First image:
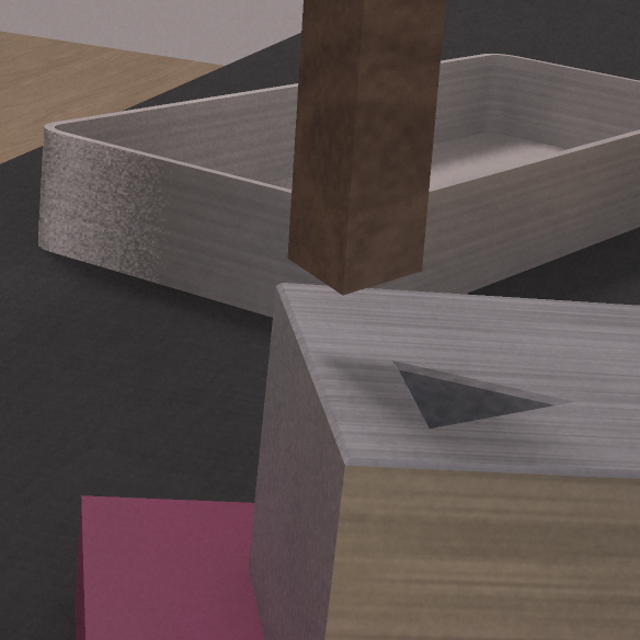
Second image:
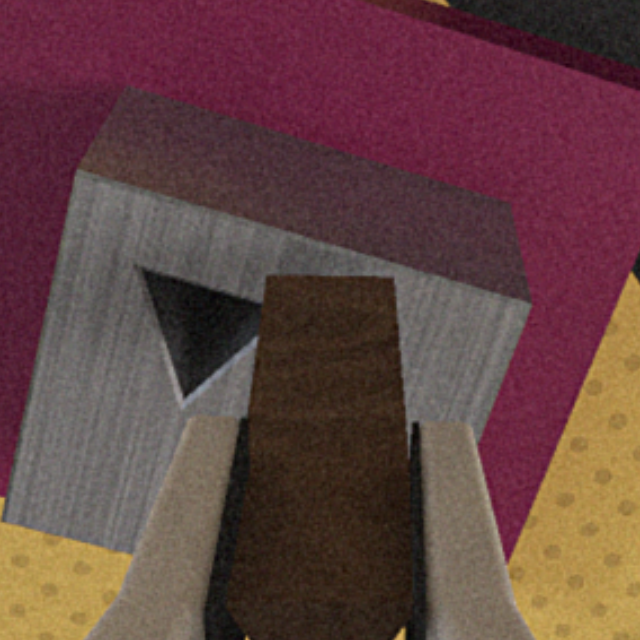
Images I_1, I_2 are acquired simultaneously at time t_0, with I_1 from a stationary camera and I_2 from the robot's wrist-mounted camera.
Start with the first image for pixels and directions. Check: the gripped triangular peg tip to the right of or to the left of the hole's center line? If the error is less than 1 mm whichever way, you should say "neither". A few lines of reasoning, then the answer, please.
Tip at [350, 274], hole at [464, 395]
Gap along the axis ≈ 8.9 mm
Pushed straight in, it lands at [342, 347]
Its miss has a component of 127.2 px left
Scale that way ≈ 8.8 px/mm
Offset = 127.2 / 8.8 = 14.5 mm
Final answer: left
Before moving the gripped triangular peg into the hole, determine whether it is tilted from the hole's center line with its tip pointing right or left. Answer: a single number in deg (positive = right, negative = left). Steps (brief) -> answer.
Tip at [350, 274]
30 mm back along its center line: [370, 9]
If it were straight, that would be at [380, 10]
The difference has a component of 10.4 px left
At about 9.14 px/mm, that's 10.4 / 9.14 = 1.1 mm
Its tail end leans asin(1.1 / 30) = 2° that way, so its tip points right
Final answer: 2
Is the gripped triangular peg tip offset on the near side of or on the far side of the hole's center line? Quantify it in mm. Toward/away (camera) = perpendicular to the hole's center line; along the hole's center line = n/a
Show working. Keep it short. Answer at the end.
The first image: tip at [350, 274], hole at [464, 395]
The second image: tip at [330, 310], hole at [203, 329]
Let g be the gap along the axis, d the offset away from the first image's camera, and s the offset to the right in the first image
s ≈ -14.4 mm
In the first image it looks 12.0 mm out along the axis: 0.95 g + 0.32 d + 0.01 s = 12.0
In the second image it looks 14.6 mm across the axis (right is positive): 0.98 d - 0.22 s = 14.6
Solving: g = 8.9 mm, d = 11.7 mm
Final answer: 11.7 mm to the far side
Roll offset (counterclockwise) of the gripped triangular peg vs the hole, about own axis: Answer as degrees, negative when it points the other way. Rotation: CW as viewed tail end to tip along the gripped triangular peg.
16
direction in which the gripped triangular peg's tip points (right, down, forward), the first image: [-0.07, 0.94, 0.34]
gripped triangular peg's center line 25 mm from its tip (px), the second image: [328, 394]
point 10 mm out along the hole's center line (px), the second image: [194, 362]
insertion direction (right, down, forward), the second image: [-0.01, -0.48, 0.88]
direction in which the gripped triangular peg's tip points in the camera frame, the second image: [-0.03, -0.46, 0.89]
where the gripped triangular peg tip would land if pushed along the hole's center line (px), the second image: [332, 283]
